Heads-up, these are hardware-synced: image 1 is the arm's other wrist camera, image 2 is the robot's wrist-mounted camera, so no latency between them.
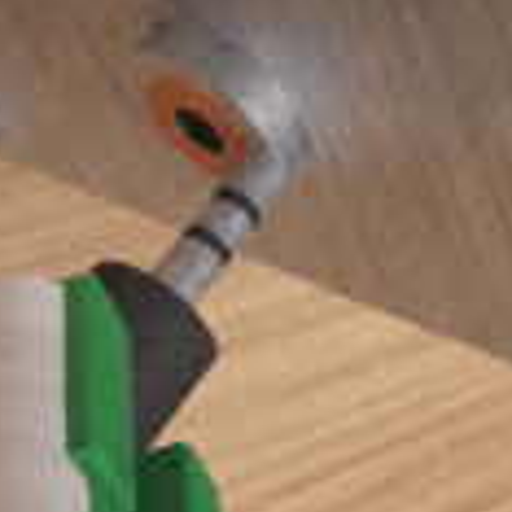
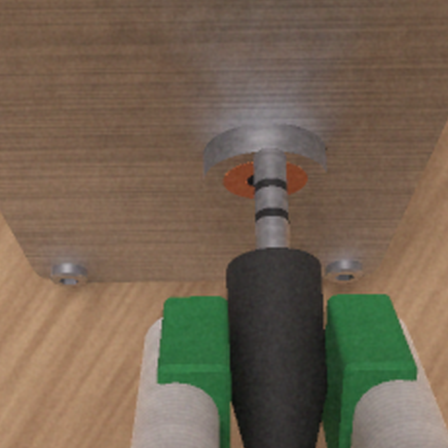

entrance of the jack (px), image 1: x=199, y=130
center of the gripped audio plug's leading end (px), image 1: x=273, y=161
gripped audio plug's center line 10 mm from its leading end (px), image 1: x=188, y=269
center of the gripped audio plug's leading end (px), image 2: x=269, y=153
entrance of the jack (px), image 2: x=265, y=180
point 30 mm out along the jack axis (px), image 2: x=272, y=436
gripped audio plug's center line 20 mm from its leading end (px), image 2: x=275, y=323
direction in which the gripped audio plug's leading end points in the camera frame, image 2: [-0.01, -0.94, 0.35]
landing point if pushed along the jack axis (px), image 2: x=269, y=150
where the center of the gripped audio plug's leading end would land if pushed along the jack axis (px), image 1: x=275, y=158
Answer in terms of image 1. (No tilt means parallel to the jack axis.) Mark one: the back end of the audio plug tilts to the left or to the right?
right
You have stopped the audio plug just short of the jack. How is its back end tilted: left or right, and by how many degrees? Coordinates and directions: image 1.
Right, 4°
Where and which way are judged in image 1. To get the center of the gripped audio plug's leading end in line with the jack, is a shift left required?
yes
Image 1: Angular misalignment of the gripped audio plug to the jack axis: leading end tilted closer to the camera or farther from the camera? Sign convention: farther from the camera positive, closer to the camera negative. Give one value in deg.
4
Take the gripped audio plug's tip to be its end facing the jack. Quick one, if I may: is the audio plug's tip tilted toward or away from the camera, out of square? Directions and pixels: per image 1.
Away
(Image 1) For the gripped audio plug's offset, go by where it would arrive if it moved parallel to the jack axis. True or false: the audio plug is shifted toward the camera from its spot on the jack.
True
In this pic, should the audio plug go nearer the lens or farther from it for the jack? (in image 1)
Farther
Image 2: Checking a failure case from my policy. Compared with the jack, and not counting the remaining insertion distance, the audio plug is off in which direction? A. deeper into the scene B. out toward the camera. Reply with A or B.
B
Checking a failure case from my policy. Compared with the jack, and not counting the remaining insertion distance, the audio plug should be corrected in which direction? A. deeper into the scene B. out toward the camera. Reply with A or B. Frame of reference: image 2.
A
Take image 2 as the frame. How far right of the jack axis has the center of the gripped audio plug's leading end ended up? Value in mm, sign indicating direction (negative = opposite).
0.6
